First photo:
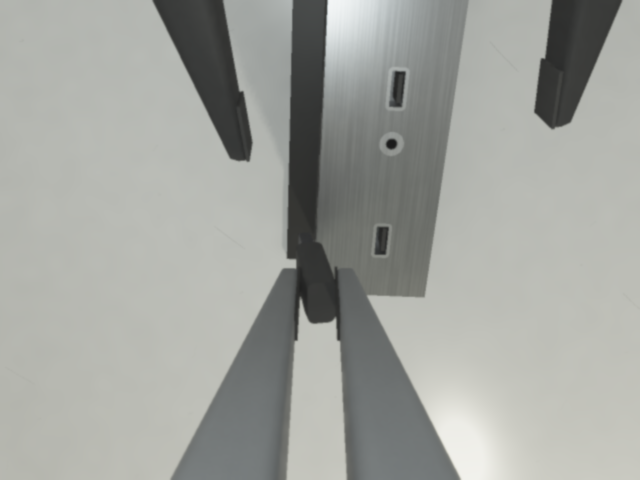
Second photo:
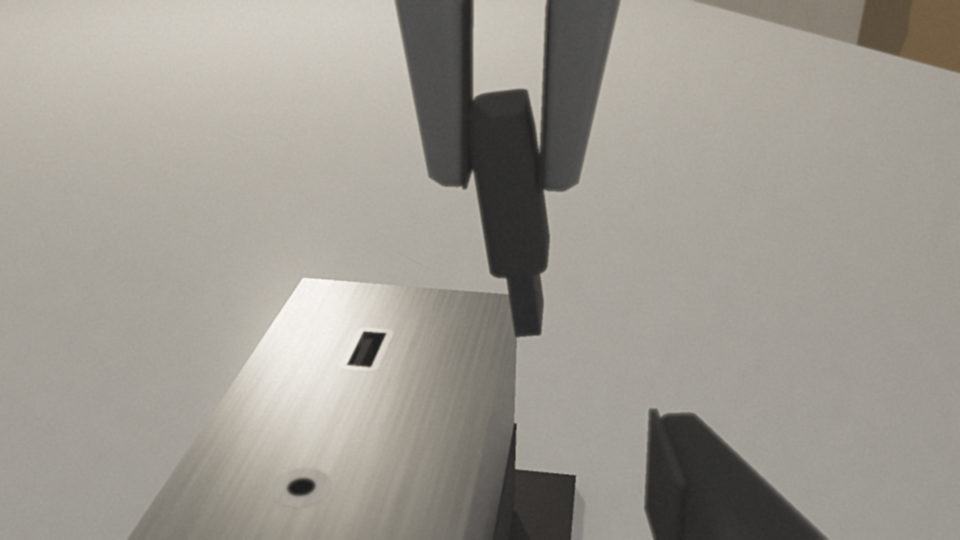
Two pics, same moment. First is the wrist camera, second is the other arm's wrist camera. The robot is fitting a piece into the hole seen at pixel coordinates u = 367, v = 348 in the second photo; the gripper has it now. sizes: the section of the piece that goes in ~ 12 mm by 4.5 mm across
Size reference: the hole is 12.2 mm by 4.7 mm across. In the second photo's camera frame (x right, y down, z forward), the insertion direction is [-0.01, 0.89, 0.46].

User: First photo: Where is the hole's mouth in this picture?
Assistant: [381, 240]
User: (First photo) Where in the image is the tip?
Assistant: [304, 247]
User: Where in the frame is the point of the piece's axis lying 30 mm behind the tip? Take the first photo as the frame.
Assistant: [317, 289]
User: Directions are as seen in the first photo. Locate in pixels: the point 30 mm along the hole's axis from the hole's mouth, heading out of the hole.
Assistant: [390, 279]
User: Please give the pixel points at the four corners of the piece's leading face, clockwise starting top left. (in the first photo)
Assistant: [298, 232], [310, 231], [310, 260], [298, 261]
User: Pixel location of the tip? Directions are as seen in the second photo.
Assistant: [530, 319]
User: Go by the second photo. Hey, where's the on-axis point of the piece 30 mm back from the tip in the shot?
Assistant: [506, 155]
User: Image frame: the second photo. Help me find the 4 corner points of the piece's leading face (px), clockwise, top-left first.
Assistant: [519, 304], [544, 302], [541, 336], [514, 338]
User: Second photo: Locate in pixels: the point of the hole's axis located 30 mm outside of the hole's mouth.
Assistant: [358, 195]
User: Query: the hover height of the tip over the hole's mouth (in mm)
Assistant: 9.1 mm
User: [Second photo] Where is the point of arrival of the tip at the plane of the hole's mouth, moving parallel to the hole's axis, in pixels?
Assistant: [528, 364]
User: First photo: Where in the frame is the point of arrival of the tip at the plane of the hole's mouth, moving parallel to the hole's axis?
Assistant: [305, 236]
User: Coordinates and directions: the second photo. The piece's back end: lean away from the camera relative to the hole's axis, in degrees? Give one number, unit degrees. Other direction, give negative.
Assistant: 2
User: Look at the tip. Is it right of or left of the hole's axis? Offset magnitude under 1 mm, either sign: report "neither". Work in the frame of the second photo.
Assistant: right
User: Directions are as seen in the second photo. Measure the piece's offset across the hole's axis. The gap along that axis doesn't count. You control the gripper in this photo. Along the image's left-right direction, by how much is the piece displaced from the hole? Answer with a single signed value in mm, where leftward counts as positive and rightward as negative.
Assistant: -28.9 mm
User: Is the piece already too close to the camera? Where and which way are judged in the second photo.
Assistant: Yes
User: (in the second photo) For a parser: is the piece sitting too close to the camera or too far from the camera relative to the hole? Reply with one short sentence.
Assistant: It is too close to the camera.
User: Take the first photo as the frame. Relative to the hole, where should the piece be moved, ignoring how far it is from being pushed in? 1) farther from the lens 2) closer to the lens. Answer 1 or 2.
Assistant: 1
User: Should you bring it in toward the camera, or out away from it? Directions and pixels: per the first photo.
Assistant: Out away from it
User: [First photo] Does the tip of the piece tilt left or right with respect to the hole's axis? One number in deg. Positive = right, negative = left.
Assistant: -9
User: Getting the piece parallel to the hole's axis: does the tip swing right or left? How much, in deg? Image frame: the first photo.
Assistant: right, 9°
